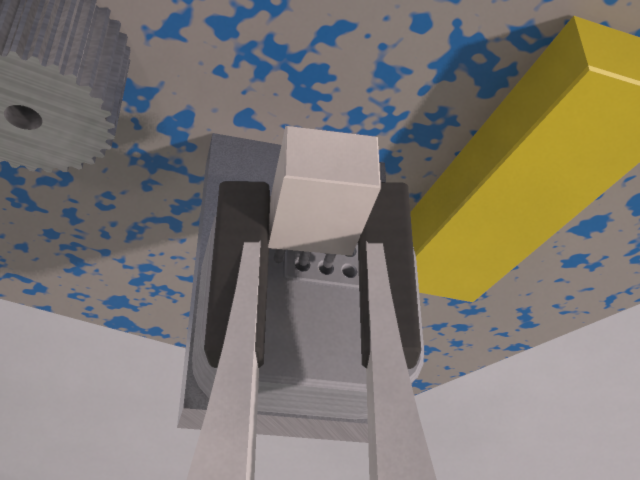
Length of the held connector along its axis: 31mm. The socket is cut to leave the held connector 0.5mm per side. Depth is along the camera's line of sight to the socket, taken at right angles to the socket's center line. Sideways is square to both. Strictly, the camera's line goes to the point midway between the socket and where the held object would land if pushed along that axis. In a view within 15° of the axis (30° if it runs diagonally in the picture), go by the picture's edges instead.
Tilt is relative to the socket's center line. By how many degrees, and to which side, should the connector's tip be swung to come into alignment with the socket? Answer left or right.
4 degrees, left

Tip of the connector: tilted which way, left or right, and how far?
4° to the right

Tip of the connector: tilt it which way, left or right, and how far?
4° to the left

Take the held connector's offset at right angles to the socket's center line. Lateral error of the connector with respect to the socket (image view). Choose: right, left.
Left

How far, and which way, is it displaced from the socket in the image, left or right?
5 mm left

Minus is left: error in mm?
-5 mm

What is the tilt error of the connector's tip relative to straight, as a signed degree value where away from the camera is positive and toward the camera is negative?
+2°

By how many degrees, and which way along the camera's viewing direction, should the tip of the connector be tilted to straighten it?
2° toward the camera

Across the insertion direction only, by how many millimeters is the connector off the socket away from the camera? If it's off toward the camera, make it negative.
-2 mm

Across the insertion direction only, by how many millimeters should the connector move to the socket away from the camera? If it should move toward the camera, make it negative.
+2 mm
